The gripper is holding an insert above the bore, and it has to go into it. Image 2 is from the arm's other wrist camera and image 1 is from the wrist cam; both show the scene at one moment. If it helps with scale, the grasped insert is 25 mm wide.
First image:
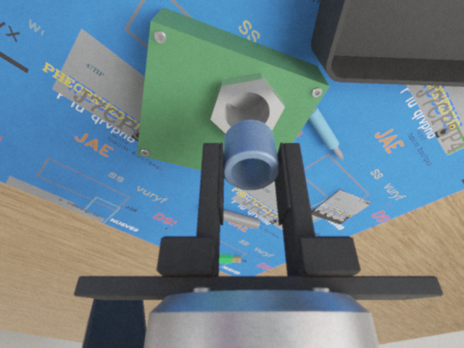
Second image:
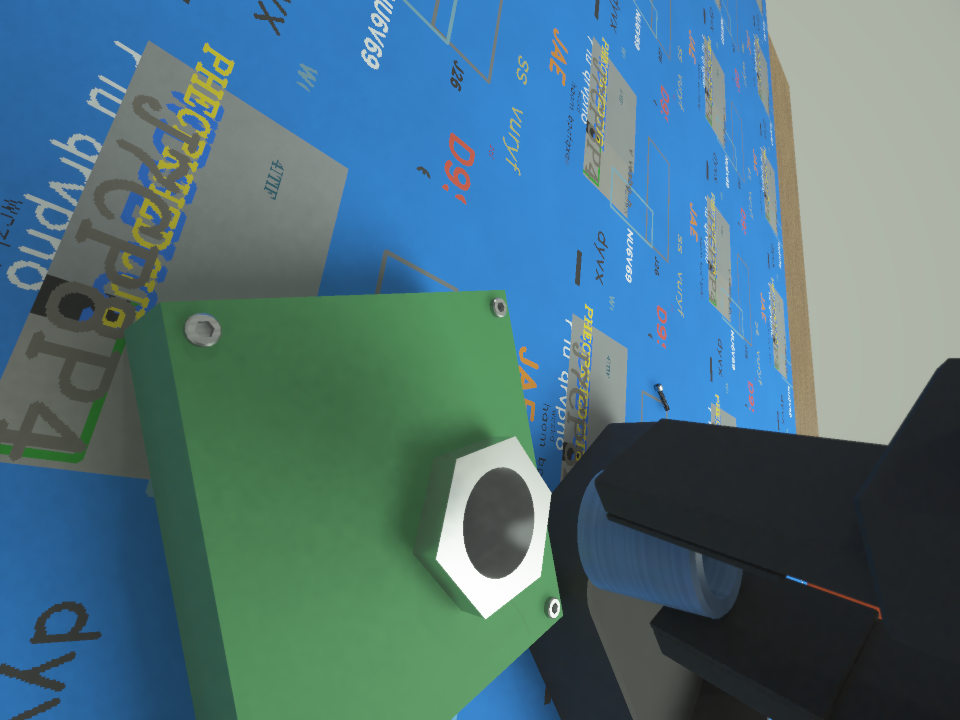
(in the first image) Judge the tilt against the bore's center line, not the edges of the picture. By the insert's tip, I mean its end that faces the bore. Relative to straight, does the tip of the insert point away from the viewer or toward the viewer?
toward
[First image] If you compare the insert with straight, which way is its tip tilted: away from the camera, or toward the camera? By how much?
Toward the camera, 2 degrees
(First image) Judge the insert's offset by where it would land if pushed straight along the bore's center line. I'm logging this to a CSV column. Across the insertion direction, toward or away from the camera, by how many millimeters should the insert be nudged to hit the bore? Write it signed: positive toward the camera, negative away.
-2.6
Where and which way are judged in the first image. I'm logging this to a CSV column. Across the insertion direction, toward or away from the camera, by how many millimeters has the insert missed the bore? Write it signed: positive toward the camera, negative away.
2.6
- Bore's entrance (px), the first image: x=246, y=113
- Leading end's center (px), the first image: x=249, y=140
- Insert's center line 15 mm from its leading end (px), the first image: x=250, y=161
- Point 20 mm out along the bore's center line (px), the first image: x=248, y=133
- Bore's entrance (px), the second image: x=501, y=521
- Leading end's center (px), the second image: x=610, y=527
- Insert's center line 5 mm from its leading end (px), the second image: x=631, y=530
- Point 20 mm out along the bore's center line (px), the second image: x=567, y=531
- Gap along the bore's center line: 29.8 mm
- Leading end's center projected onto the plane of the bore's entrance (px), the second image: x=506, y=514
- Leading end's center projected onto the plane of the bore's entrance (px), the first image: x=246, y=109
